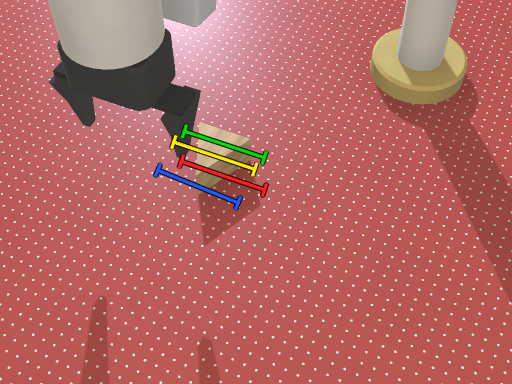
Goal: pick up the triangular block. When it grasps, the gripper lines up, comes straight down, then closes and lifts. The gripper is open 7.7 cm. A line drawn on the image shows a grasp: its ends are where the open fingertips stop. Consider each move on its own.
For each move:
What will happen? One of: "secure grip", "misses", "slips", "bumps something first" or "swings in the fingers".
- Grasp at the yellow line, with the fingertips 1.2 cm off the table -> secure grip
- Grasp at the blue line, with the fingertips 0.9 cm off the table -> secure grip
